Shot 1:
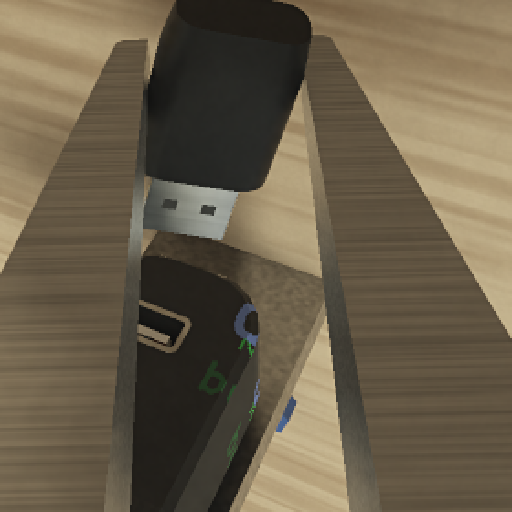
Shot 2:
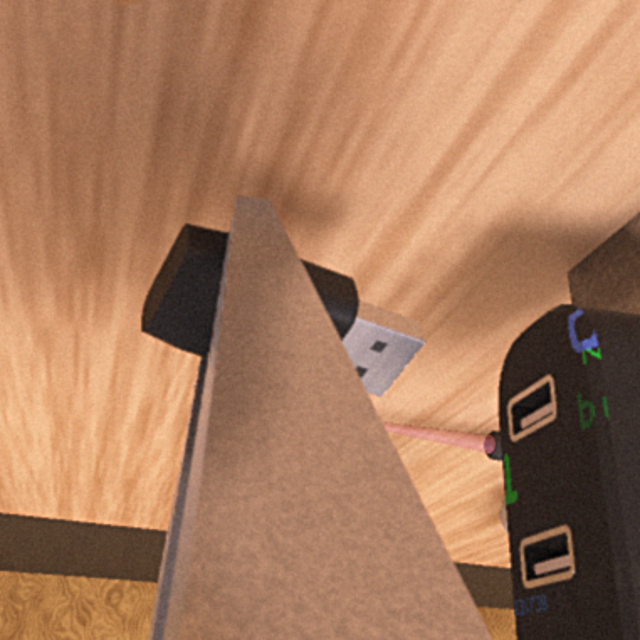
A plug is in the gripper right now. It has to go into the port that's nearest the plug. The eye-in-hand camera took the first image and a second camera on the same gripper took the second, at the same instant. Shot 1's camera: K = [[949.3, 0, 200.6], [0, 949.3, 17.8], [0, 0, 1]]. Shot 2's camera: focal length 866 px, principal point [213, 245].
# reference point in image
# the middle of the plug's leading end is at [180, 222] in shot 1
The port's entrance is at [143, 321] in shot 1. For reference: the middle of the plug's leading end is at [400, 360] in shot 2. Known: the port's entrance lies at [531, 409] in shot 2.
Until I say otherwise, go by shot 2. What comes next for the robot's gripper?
Swing the plug's rear end 10 degrees down in the image and 10 degrees farther from the camera, pivoting on its leading end. Roll it 26 degrees clockwise, as seen from its rear end. Move the plug 0.0046 m down in the image and 0.0050 m farther from the camera. Then slide it straight in.
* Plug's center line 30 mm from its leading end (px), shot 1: [230, 59]
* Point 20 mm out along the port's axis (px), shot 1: [133, 233]
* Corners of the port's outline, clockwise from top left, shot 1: [116, 295], [186, 323], [171, 348], [99, 319]
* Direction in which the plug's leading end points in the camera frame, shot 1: [-0.22, 0.79, 0.58]
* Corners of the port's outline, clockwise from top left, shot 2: [510, 405], [550, 380], [553, 413], [513, 436]
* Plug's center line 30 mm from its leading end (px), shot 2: [210, 294]
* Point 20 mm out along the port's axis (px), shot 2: [404, 392]
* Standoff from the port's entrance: 0.0228 m
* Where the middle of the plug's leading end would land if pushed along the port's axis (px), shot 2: [550, 380]
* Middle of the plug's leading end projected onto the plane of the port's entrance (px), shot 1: [186, 323]
